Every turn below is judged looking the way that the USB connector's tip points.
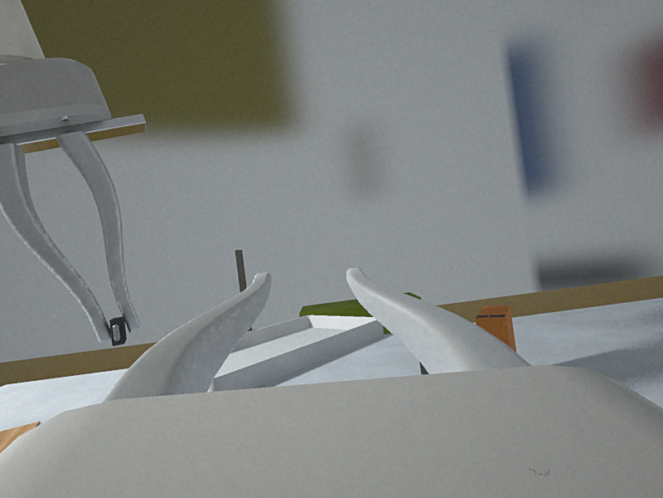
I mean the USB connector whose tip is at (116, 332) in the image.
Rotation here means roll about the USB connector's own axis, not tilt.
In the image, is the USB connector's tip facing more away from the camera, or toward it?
toward
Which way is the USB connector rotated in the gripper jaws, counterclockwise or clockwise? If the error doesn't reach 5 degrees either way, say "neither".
counterclockwise
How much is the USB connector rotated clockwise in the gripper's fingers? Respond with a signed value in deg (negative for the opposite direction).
-14
